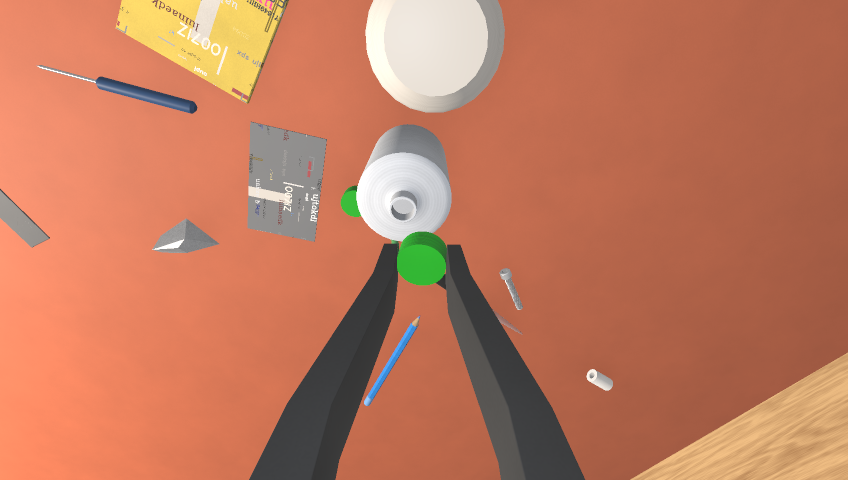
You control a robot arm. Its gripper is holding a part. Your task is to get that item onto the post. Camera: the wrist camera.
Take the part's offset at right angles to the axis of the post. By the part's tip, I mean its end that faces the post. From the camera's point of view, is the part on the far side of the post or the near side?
The far side
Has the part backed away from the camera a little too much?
Yes
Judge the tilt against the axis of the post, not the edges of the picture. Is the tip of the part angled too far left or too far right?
Too far right
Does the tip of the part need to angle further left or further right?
Further left
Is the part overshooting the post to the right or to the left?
right
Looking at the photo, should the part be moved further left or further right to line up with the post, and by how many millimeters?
Further left, 11.7 mm
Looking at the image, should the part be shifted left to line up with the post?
Yes
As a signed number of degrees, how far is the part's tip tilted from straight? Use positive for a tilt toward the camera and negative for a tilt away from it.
+5°
